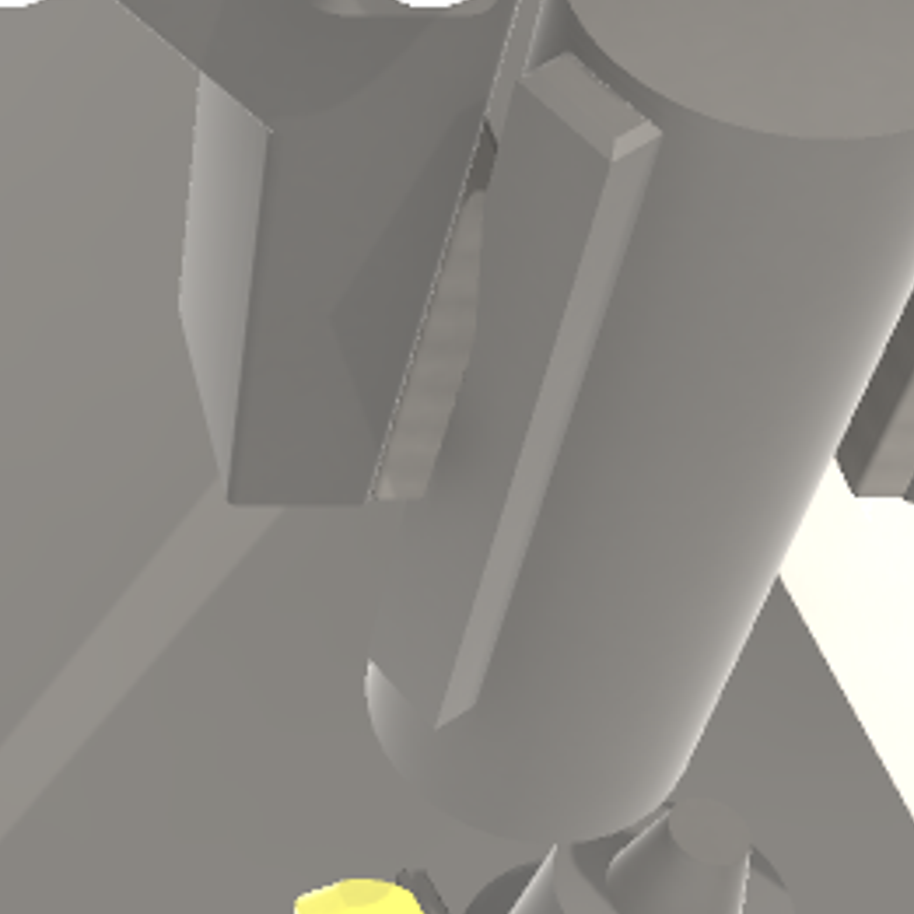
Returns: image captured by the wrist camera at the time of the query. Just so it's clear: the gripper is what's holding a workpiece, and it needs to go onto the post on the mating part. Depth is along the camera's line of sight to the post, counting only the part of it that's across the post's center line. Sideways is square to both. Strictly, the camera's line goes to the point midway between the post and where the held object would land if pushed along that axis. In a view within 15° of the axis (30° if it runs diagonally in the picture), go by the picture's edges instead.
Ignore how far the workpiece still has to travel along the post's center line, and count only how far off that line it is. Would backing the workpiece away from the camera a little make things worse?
Yes

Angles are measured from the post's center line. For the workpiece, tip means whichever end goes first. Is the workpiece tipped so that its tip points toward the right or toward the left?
Its tip points toward the right.

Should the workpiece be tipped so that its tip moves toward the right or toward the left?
Its tip should move toward the left.

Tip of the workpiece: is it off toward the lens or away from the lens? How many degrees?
Away from the lens, 10°

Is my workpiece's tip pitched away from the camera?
Yes.

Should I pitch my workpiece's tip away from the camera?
No.

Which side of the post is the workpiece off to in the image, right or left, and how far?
Left, 11 mm
